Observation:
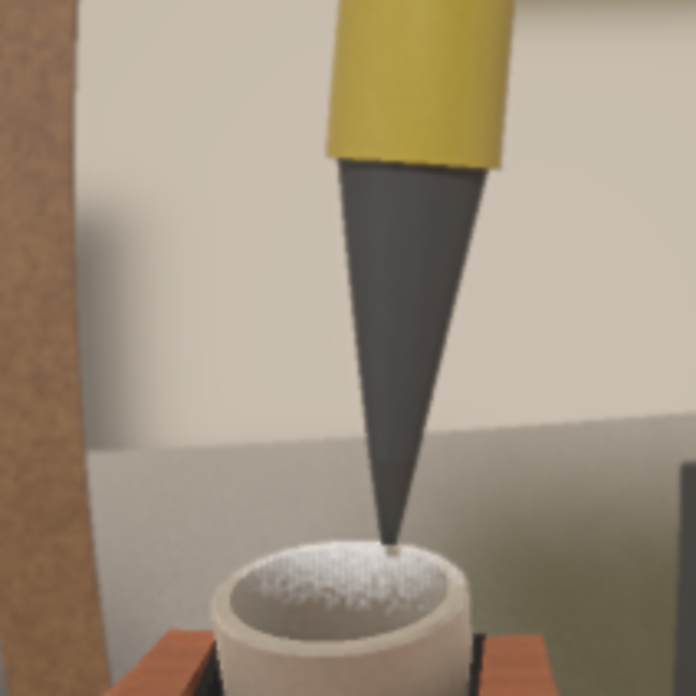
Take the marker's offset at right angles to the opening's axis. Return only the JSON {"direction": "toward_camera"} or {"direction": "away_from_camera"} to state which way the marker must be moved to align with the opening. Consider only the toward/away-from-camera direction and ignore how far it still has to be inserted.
{"direction": "toward_camera"}
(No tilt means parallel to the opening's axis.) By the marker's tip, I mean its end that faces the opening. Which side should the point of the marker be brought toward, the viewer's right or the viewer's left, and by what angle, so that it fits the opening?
The viewer's right, 7°
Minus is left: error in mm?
4.7 mm
